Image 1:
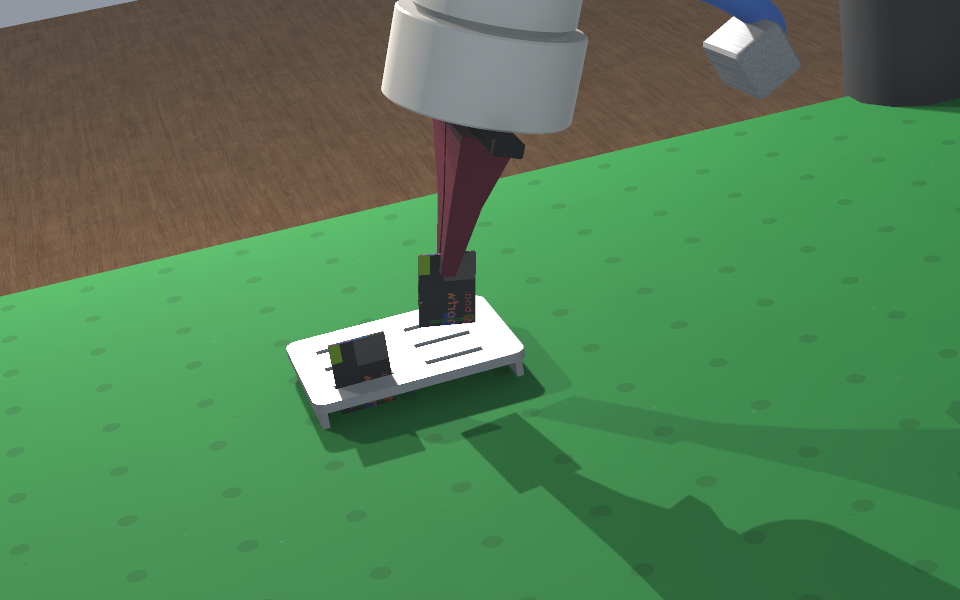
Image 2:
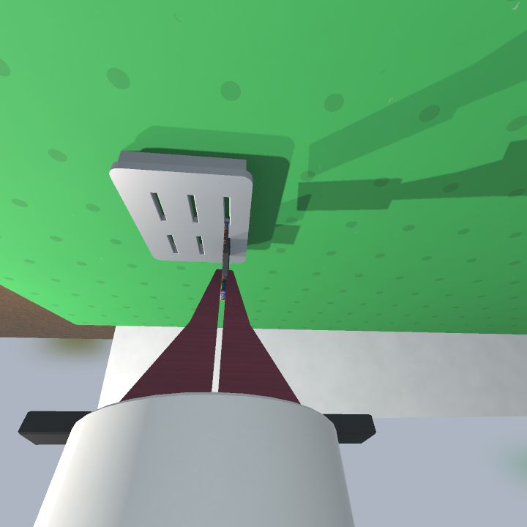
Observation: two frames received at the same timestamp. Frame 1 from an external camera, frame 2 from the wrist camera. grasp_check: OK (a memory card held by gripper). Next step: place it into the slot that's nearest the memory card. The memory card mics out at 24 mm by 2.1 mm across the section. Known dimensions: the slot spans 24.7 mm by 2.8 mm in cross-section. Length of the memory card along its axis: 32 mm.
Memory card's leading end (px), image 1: (446, 324)
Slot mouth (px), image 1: (454, 355)
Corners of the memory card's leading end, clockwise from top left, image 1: (418, 325), (474, 320), (475, 322), (419, 327)
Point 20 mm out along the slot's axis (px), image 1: (447, 313)
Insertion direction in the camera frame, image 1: [0.14, 0.90, 0.42]
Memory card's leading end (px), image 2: (225, 236)
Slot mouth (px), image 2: (227, 212)
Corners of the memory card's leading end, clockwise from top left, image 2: (224, 220), (228, 221), (226, 250), (222, 249)
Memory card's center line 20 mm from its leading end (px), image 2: (224, 267)
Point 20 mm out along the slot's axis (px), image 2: (225, 243)
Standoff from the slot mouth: 15.1 mm
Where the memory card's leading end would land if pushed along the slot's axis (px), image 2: (227, 213)
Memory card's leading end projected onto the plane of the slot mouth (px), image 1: (452, 356)
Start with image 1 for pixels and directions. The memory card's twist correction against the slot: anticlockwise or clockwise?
The twist correction is anticlockwise.
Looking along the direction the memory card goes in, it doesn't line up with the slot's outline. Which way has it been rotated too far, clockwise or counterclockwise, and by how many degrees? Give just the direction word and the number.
clockwise 3
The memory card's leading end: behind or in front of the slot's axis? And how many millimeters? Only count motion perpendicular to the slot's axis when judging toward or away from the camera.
0.3 mm in front
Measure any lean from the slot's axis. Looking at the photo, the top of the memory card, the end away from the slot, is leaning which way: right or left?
right
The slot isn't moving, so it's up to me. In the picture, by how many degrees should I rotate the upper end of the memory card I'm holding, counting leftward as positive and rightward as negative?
9°
